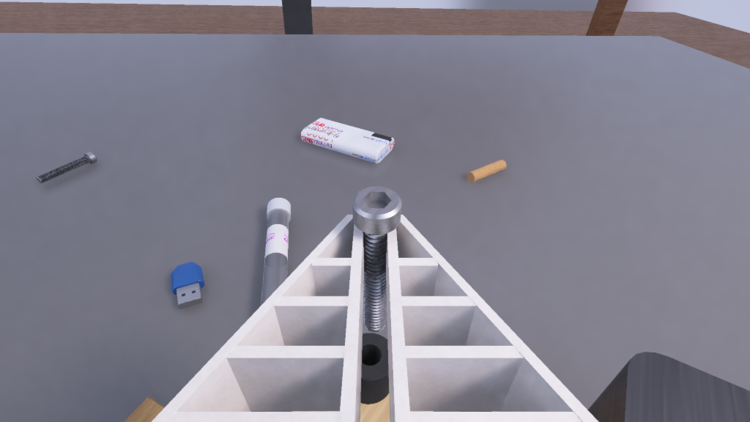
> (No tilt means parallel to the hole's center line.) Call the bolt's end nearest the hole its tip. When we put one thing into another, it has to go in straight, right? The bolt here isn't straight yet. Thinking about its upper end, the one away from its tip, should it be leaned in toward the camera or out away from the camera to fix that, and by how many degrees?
Out away from the camera, 4 degrees.

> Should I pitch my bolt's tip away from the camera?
No.

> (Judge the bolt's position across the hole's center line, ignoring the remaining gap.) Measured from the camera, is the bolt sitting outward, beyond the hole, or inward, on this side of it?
Outward

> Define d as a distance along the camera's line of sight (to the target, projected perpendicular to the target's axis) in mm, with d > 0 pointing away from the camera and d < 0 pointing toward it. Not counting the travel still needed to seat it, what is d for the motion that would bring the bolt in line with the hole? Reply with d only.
-1.7

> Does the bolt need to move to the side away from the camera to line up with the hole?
No

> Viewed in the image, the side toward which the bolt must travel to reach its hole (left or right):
Left

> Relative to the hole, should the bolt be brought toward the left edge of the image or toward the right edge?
It should be brought toward the left edge.

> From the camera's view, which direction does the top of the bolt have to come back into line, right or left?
Right

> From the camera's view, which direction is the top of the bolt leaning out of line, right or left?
Left
